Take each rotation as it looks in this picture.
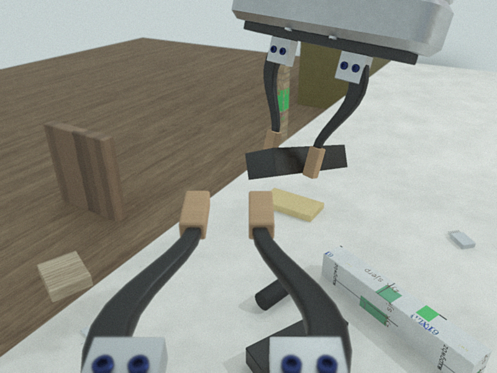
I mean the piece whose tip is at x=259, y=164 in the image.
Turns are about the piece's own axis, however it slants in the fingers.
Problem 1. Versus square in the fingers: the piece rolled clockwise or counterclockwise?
counterclockwise
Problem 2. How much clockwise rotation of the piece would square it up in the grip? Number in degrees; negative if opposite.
+27
